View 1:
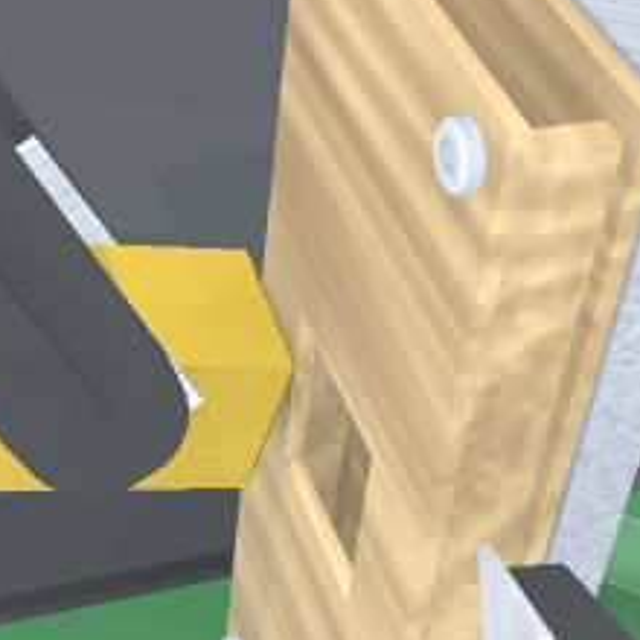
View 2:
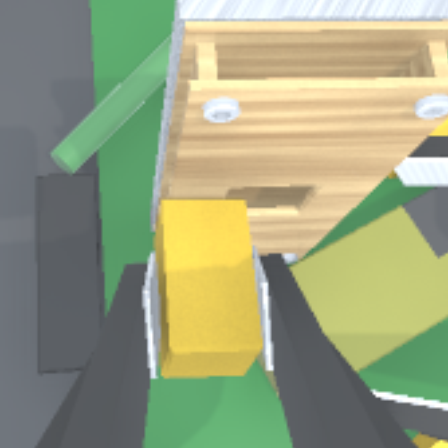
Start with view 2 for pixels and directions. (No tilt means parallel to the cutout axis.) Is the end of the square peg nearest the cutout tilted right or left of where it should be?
left
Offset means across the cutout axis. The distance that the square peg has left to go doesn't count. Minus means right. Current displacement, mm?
16.2 mm
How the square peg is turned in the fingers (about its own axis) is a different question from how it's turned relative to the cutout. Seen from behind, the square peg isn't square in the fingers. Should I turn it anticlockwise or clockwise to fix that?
anticlockwise
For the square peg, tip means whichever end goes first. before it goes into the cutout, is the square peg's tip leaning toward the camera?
no
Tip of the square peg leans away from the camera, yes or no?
Yes
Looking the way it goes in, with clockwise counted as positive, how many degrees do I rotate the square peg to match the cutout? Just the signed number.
-3
